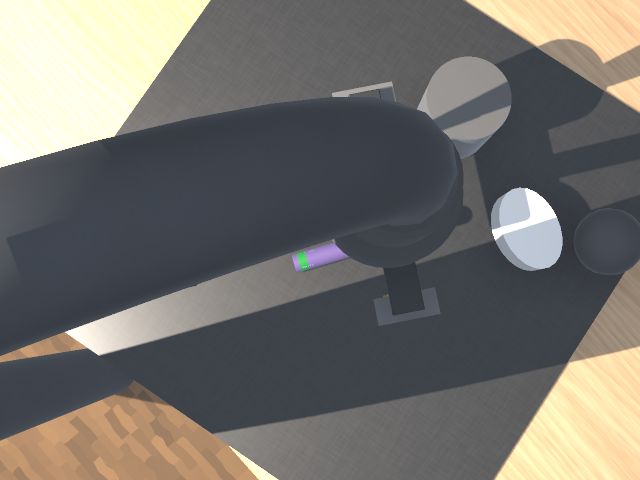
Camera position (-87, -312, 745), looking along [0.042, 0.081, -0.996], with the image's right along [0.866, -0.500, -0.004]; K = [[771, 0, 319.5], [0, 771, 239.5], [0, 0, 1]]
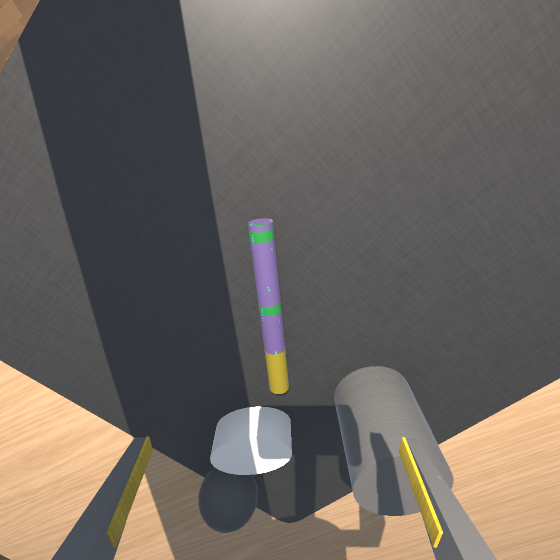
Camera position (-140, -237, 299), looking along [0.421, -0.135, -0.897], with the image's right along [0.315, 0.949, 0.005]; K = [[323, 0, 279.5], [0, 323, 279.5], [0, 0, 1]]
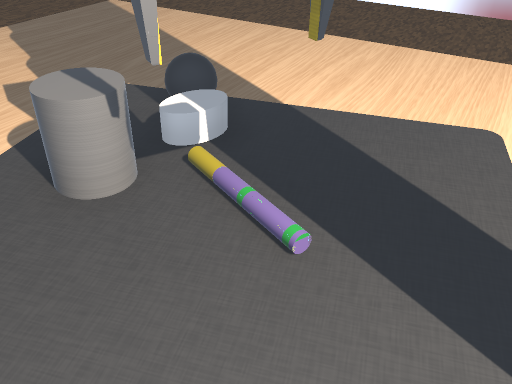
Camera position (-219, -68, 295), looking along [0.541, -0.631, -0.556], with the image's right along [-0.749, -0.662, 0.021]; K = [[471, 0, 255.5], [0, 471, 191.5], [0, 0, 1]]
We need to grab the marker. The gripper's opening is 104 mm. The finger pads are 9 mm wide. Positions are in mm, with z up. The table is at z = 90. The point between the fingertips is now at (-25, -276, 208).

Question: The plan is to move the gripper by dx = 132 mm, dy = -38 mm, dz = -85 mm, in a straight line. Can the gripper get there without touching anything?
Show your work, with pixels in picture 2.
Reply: Path of the gripper's tip: (276, 443) to (284, 463)
Height above the table: 118 mm to 33 mm
After 76 mm, a finger hits the cylinder at (374, 463).
Answer: No.

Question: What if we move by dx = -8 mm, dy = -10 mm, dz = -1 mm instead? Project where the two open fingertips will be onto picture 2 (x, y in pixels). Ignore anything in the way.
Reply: (120, 434) and (371, 434)
